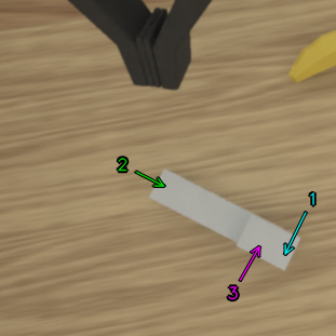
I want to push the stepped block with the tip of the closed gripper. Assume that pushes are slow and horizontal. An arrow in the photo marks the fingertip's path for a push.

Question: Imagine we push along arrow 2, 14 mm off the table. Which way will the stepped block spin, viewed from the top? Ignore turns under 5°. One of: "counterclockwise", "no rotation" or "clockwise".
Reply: no rotation
